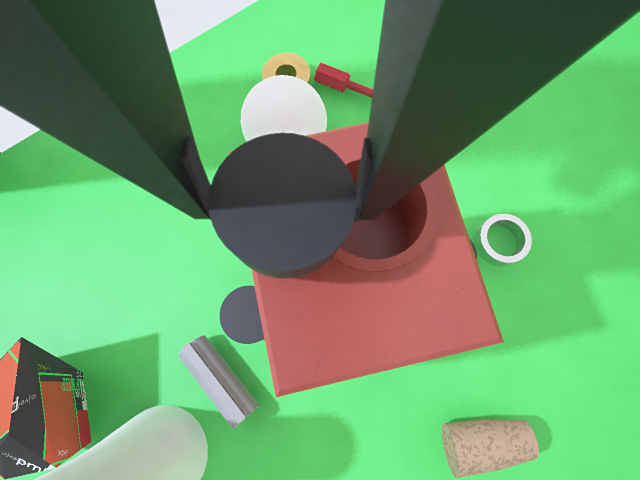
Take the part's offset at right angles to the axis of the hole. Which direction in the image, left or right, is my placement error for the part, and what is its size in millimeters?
Left, 25 mm
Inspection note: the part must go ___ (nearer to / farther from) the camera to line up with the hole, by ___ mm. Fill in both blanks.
Farther from, 11 mm
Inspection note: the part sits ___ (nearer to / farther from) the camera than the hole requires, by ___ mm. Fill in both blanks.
Nearer to, 11 mm
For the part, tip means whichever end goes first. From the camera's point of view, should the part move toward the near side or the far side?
Toward the far side.
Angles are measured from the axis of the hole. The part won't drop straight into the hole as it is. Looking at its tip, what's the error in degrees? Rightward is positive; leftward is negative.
-3°
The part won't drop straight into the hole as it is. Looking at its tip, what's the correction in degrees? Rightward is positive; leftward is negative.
+3°
